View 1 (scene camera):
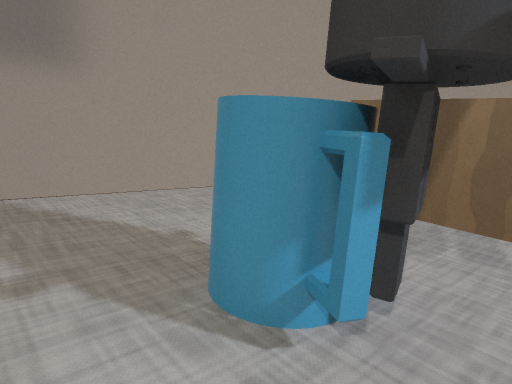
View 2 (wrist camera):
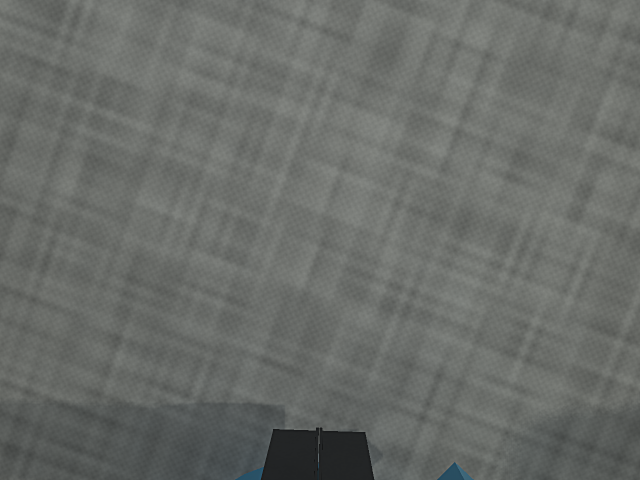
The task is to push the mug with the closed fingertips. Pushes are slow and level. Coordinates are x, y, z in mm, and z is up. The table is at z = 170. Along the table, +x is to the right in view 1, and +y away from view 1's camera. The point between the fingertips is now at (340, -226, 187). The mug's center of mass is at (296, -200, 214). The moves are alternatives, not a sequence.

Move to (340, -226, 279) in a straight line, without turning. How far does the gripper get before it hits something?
All the way

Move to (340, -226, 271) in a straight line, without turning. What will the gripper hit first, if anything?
Nothing

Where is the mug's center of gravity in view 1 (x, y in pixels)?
(290, 216)

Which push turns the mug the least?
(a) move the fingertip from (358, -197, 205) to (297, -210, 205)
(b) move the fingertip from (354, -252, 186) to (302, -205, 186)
(b)

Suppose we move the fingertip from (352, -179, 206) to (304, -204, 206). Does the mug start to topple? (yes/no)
no

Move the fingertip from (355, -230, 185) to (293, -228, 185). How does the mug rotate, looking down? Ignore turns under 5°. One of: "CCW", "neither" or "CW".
CW

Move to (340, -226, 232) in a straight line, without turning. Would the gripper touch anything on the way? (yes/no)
no
